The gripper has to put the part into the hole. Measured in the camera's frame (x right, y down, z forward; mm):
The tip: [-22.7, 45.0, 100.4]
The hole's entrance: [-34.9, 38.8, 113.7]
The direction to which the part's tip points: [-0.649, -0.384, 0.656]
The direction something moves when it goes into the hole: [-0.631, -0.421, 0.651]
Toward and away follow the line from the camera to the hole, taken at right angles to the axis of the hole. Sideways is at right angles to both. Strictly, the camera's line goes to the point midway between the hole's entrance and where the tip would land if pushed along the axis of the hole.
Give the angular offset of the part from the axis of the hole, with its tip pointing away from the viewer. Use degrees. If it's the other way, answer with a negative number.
2
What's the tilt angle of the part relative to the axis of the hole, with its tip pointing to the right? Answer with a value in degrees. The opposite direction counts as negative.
-2
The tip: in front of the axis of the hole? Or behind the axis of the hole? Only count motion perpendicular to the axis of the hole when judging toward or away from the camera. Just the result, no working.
In front
